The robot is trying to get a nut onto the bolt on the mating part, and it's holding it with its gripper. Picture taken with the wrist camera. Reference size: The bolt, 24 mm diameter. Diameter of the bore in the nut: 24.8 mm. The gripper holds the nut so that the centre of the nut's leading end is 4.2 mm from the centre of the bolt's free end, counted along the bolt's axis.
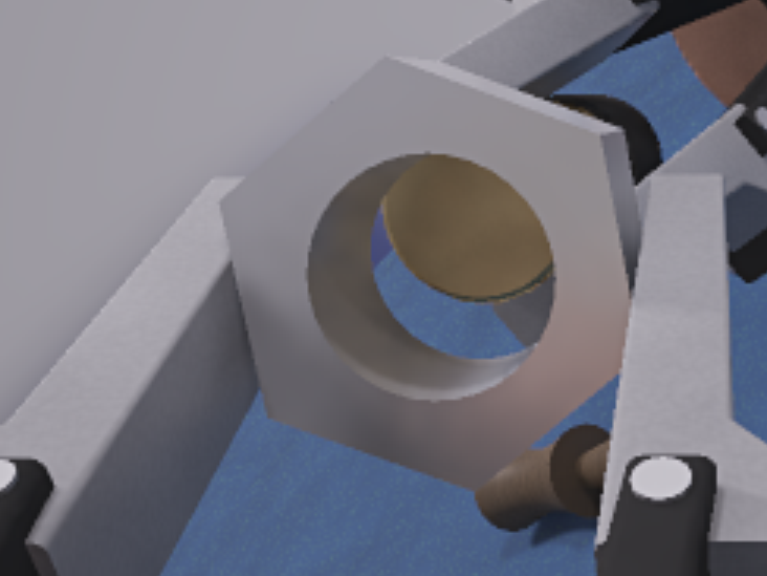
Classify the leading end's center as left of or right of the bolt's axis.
right
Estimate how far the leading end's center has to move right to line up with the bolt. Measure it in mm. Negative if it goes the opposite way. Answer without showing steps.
-1
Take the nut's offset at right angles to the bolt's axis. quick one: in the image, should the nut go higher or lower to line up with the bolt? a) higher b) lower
a
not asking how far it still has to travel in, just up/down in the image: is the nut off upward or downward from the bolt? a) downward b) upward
a
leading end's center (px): (477,253)
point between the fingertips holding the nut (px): (475,238)
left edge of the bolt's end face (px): (385,206)
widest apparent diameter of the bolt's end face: 186 px
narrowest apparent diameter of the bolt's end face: 179 px
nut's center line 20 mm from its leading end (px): (432,277)
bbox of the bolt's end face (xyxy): [385, 113, 568, 297]
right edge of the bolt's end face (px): (568,206)
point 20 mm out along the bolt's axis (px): (432,223)
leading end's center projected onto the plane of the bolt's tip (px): (485,249)
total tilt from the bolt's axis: 0.0°
